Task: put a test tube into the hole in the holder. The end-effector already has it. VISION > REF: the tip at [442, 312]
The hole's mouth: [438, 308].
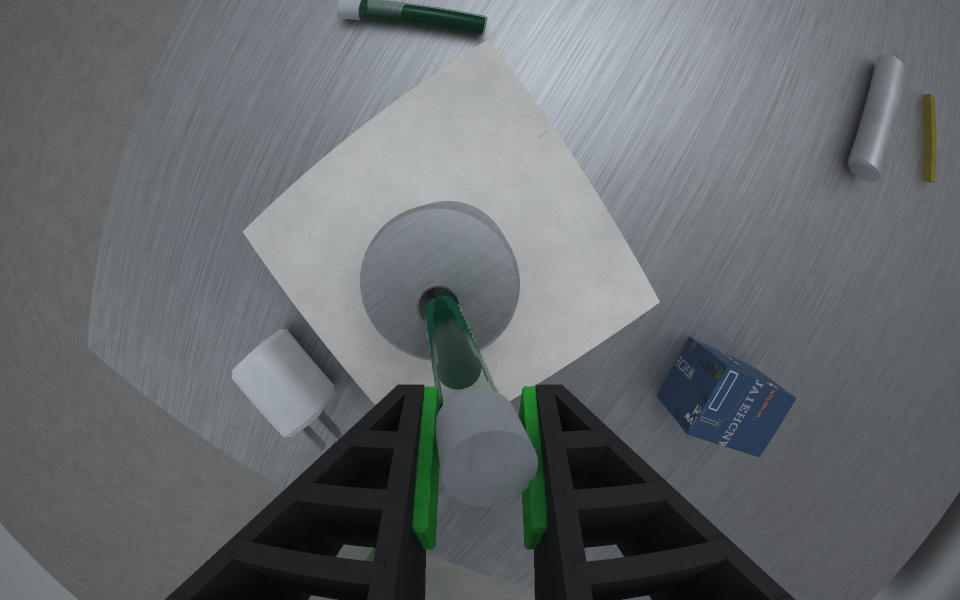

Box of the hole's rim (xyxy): [417, 287, 459, 327]
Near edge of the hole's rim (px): [444, 288]
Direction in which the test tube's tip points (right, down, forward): [-0.17, -0.25, 0.95]
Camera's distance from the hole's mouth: 12.4 cm
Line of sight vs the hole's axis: 16.8°
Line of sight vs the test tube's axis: 16.8°
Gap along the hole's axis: 5 mm
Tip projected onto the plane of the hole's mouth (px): [443, 307]
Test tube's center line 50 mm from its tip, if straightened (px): [419, 395]
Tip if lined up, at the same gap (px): [437, 312]

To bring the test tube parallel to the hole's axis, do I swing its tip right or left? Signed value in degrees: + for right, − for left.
8.8

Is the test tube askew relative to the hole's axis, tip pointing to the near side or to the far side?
Far side

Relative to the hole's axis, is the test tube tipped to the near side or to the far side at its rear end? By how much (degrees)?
Near side, 3.1°

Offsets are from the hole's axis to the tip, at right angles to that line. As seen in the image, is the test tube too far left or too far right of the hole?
Too far right

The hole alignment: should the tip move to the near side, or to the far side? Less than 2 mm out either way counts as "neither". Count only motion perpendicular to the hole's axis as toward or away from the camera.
neither
